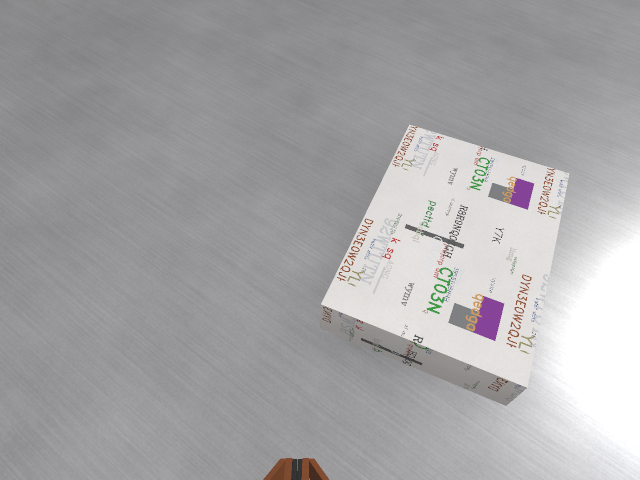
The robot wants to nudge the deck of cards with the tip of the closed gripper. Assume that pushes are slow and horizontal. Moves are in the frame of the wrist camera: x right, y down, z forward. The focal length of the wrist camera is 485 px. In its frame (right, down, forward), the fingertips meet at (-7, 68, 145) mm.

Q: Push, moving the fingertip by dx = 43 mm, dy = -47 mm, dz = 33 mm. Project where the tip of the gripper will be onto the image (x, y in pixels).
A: (418, 297)

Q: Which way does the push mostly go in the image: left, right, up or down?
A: up

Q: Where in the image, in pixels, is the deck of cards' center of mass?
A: (451, 246)

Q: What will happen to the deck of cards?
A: It slides along with almost no turn.
